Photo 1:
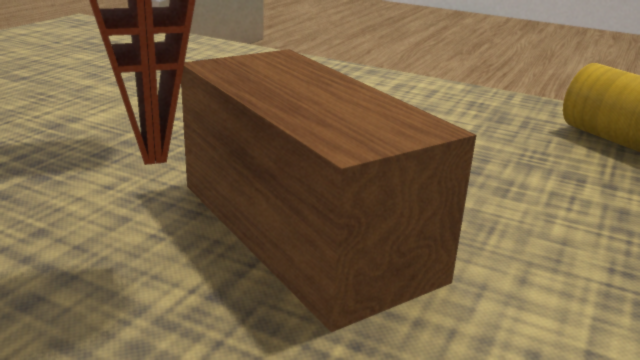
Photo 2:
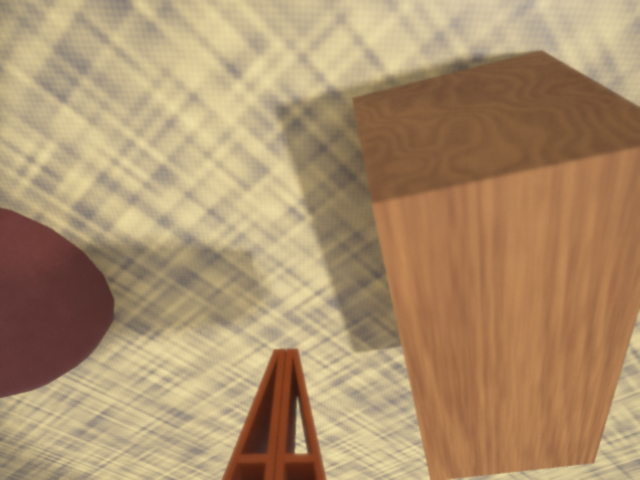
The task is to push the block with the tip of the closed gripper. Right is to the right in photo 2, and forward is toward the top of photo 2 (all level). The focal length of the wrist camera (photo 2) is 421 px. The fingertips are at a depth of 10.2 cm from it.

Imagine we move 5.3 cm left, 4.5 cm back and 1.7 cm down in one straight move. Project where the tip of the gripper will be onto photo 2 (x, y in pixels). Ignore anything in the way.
[140, 410]

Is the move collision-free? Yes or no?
Yes

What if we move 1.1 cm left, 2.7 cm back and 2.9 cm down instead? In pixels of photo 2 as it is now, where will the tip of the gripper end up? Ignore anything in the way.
[263, 346]
